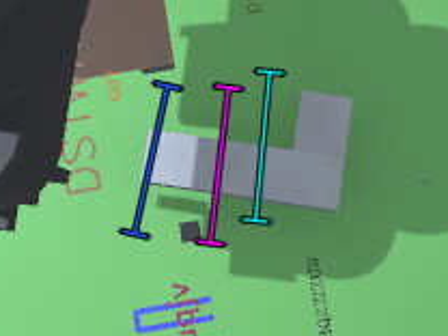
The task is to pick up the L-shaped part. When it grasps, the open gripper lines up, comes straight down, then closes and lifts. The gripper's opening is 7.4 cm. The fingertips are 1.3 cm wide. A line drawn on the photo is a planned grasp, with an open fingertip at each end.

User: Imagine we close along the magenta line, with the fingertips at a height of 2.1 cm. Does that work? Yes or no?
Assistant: No
